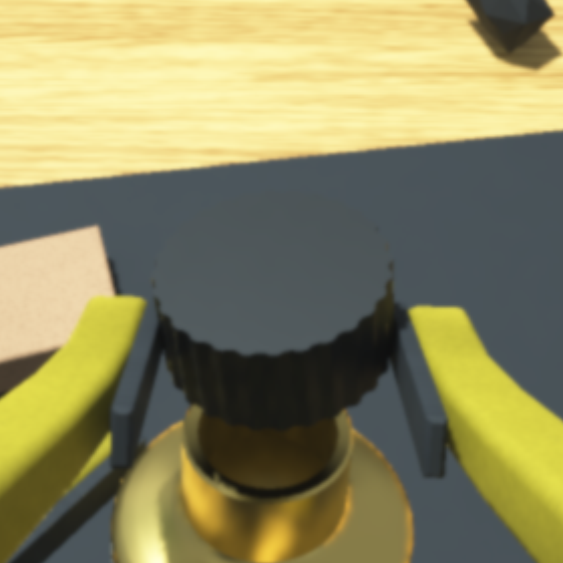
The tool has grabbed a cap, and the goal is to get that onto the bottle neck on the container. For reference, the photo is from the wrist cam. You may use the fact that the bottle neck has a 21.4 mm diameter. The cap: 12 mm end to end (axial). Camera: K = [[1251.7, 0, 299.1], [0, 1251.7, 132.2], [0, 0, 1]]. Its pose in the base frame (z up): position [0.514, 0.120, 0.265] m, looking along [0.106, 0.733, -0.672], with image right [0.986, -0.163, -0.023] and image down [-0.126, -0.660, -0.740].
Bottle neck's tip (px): [268, 430]
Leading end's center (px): [279, 340]
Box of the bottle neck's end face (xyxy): [185, 369, 350, 498]
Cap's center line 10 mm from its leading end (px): [273, 279]
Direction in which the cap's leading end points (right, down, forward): [0.06, 0.80, 0.59]
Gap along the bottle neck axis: 0.014 m
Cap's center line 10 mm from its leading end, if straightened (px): [283, 279]
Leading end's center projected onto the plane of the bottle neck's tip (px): [275, 417]
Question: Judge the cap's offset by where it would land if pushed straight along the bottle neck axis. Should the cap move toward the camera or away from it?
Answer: toward
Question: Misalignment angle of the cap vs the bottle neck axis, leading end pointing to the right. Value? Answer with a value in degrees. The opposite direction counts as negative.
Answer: 7
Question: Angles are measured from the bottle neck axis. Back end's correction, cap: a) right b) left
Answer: a
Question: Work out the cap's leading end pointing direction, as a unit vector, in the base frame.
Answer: [0.03, -0.11, -0.99]
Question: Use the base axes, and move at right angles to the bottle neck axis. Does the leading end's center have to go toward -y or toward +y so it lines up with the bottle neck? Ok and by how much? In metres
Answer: 0.002 m -y
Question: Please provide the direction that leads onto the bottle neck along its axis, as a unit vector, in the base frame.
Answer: [-0.09, -0.09, -0.99]
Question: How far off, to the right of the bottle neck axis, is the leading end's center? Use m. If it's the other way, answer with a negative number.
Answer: 0.001
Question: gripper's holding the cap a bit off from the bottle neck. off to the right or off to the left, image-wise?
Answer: to the right
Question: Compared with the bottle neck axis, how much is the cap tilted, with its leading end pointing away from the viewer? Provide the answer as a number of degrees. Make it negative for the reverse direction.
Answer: 0
